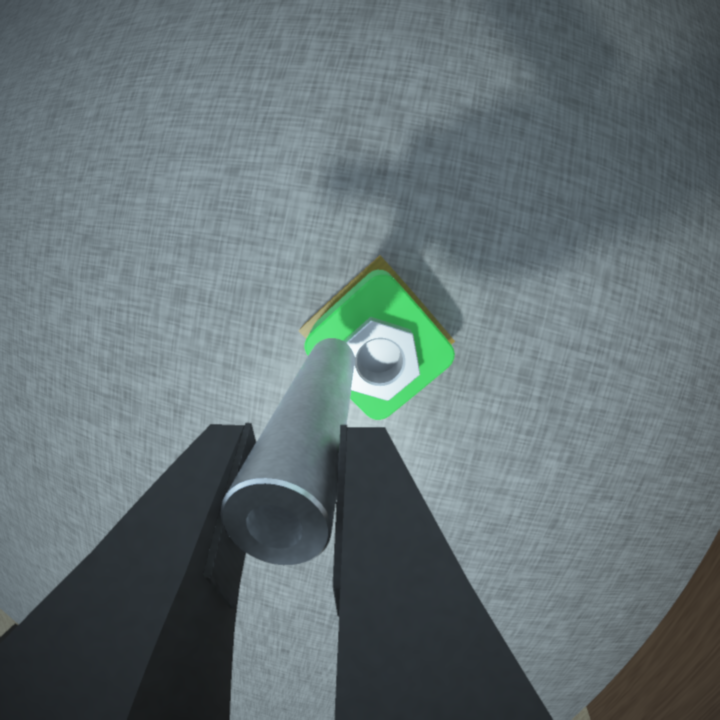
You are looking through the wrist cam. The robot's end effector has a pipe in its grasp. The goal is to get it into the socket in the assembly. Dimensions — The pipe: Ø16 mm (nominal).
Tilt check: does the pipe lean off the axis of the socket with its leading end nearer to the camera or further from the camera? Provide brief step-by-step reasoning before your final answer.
If it were straight, the pipe would be seen about 18° from end-on
It's seen about 16° from end-on
Its back end leans 18 - 16 = 2° nearer to the camera, so its leading end points further from the camera
Answer: further

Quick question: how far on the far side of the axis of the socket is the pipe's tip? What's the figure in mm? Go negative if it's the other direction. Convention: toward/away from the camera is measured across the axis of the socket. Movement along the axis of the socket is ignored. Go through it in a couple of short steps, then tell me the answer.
Leading end at (332, 360), socket at (380, 362)
Gap along the axis ≈ 21.3 mm
Pushed straight in, it lands at (335, 344)
Its miss has a component of 17.4 px nearer to the camera
Scale that way ≈ 2.38 px/mm
Offset = 17.4 / 2.38 = 7.3 mm
Answer: -7.3

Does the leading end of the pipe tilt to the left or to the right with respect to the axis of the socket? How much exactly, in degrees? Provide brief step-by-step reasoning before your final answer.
Leading end at (332, 360)
50 mm back along its center line: (311, 417)
If it were straight, that would be at (317, 426)
The difference has a component of 5.6 px to the left
At about 4.35 px/mm, that's 5.6 / 4.35 = 1.3 mm
Its back end leans asin(1.3 / 50) = 1° that way, so its leading end points to the right
Answer: right, 1°

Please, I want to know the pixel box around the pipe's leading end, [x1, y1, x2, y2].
[309, 337, 355, 382]

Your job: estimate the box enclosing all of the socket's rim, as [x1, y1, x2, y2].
[356, 339, 403, 384]

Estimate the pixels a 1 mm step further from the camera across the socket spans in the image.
2.3

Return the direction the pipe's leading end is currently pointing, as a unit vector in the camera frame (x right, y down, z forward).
[0.03, -0.26, 0.97]

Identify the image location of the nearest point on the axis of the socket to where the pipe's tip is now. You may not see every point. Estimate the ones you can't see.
(383, 380)
